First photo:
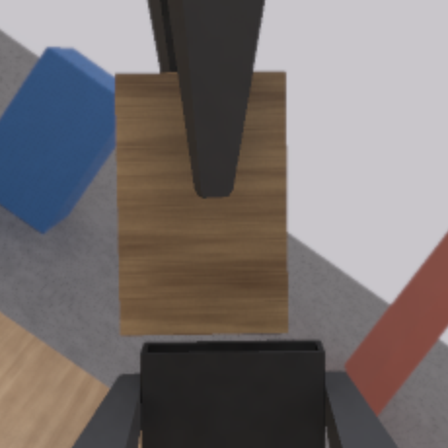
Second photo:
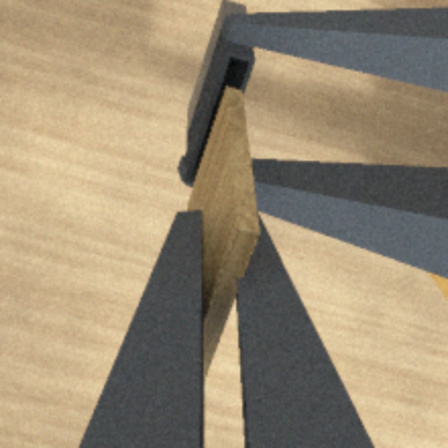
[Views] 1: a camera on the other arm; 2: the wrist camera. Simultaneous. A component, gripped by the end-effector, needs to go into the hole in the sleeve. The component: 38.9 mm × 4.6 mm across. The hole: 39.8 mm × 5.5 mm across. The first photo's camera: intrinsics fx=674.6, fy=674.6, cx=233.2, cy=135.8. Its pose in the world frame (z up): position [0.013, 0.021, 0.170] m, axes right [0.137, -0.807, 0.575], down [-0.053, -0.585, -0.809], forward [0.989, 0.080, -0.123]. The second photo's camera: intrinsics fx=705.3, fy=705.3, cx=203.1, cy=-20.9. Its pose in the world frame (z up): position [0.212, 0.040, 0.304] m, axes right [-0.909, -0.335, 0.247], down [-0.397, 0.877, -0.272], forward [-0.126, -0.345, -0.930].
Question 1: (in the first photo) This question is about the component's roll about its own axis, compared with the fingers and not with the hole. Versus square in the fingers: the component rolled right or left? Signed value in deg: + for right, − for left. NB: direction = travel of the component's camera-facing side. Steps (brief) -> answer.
Across its tip, its midline runs from (121, 332) to (287, 330)
Square in the fingers, that would run from (121, 341) to (281, 322)
So it's rolled about 18° left
Answer: -18

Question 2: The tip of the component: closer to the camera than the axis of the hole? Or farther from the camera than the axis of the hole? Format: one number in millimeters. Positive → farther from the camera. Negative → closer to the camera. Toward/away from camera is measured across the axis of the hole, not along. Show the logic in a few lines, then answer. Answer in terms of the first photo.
The first photo: tip at (204, 331), hole at (232, 347)
The second photo: tip at (213, 149), hole at (219, 121)
Let g be the gap along the axis, d the offset away from the first photo's camera, and s the offset to the right in the first photo
s ≈ -6.5 mm
In the first photo it looks 3.6 mm out along the axis: 0.94 g + 0.35 d + 0.01 s = 3.6
In the second photo it looks -1.8 mm across the axis (right is positive): -0.95 d + 0.31 s = -1.8
Solving: g = 4.0 mm, d = -0.2 mm
Answer: -0.2

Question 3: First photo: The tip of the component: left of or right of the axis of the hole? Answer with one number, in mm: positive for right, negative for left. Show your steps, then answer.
Tip at (204, 331), hole at (232, 347)
Gap along the axis ≈ 3.9 mm
Pushed straight in, it lands at (204, 348)
Its miss has a component of 27.7 px left
Scale that way ≈ 4.26 px/mm
Offset = 27.7 / 4.26 = 6.5 mm
Answer: -6.5
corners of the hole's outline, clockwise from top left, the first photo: (149, 344), (315, 341), (318, 350), (146, 352)
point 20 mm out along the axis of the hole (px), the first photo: (231, 263)
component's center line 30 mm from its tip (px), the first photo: (202, 204)
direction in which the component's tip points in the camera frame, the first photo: [0.01, 1.00, 0.05]
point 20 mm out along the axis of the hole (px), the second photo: (220, 160)
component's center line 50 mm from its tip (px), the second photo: (217, 274)
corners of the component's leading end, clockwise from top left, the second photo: (226, 86), (242, 90), (202, 208), (187, 204)
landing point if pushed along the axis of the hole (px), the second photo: (213, 141)

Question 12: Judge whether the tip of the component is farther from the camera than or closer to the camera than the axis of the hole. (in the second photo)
farther

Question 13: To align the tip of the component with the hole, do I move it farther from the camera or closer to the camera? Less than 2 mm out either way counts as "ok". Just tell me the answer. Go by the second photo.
closer
